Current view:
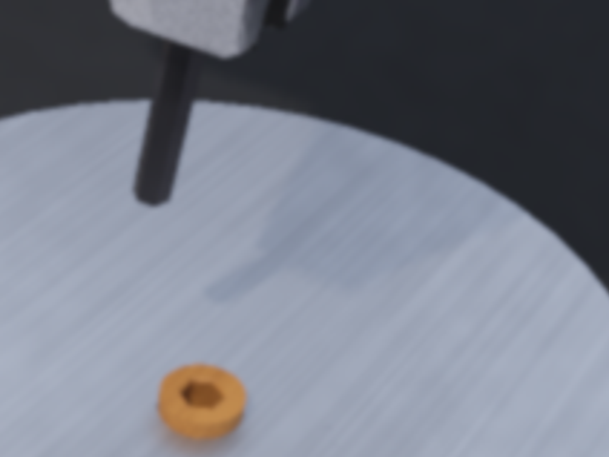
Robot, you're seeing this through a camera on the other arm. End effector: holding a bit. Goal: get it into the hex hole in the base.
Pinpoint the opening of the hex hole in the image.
[202, 392]
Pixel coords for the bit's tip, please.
[150, 197]
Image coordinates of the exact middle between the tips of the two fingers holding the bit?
[209, 18]
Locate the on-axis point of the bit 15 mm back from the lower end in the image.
[177, 78]
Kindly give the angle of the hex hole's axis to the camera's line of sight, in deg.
47.8°
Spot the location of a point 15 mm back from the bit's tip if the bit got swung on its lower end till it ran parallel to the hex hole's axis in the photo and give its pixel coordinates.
[160, 73]
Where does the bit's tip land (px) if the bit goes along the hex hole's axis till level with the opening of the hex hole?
[139, 343]
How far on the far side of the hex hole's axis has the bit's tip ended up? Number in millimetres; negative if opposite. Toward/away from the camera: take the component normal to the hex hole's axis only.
8.1
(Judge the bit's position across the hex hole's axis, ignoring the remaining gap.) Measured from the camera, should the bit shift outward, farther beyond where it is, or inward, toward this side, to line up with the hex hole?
Inward
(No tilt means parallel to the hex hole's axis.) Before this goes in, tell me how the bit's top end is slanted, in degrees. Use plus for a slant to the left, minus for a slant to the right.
-6.9°
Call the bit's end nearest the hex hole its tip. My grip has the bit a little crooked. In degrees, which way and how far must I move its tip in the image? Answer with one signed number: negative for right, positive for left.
-6.9°
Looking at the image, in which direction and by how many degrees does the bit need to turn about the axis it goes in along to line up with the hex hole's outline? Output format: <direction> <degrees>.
counterclockwise 12.2
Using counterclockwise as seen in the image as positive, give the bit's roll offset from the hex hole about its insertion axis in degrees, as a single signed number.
-12.2
